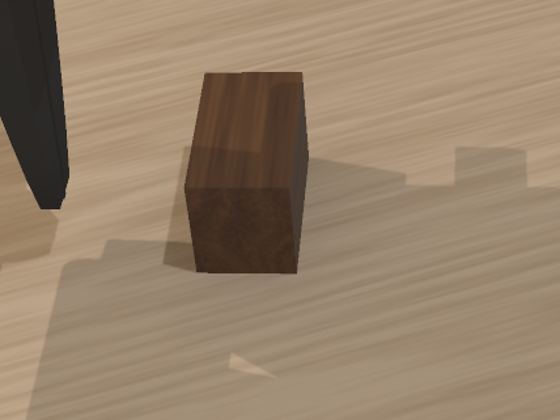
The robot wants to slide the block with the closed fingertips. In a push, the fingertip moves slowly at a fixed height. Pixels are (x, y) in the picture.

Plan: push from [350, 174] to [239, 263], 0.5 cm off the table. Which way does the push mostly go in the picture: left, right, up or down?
left

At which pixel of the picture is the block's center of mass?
[250, 171]

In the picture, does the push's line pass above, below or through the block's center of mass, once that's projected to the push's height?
Below it

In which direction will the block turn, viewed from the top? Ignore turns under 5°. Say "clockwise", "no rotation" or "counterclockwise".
clockwise
